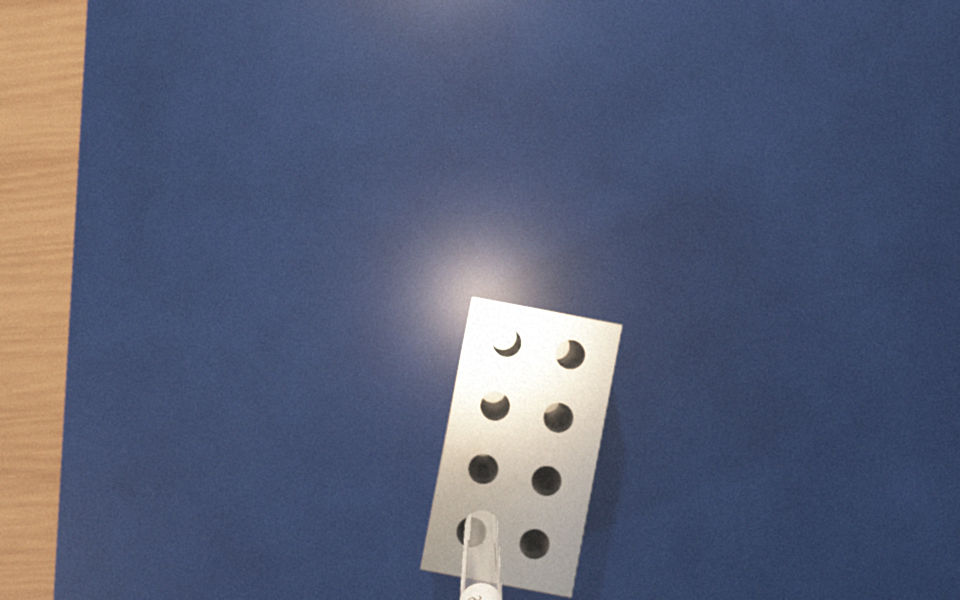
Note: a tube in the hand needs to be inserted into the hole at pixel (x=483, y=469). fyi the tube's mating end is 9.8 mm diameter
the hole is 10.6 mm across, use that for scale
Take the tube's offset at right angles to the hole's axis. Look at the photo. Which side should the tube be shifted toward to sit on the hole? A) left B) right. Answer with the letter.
B

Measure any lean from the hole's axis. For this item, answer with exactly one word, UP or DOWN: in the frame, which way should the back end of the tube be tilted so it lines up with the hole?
UP

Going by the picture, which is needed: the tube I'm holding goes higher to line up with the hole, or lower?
higher
